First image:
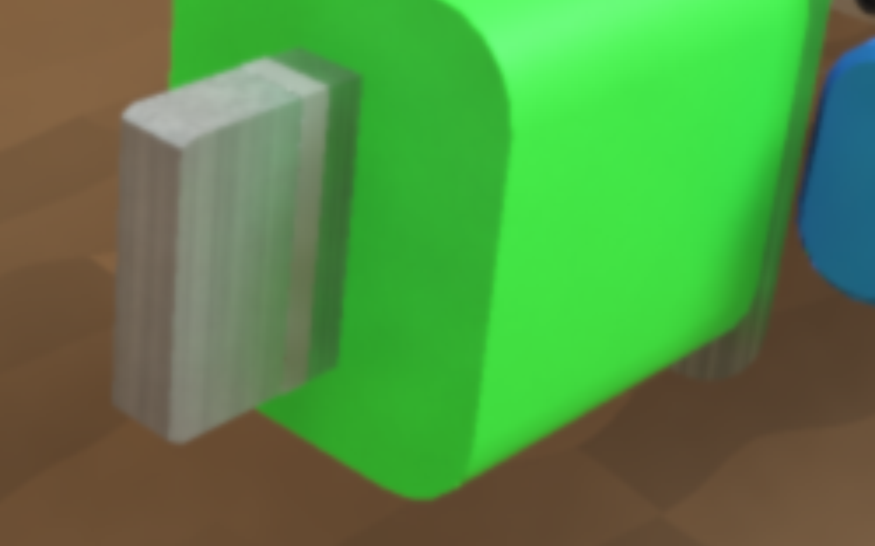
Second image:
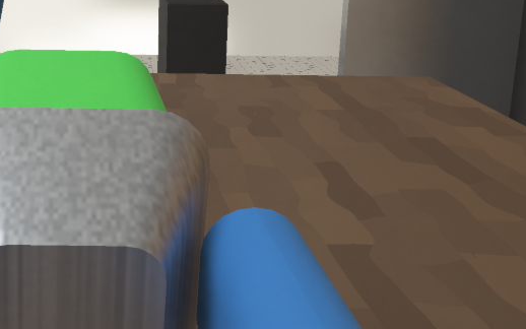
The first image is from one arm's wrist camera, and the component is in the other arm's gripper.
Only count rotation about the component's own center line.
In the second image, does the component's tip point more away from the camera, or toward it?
away
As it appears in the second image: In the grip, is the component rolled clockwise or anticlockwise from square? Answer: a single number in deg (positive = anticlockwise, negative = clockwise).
-1
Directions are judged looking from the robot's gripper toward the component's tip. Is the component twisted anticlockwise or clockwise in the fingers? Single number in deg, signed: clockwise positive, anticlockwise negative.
1
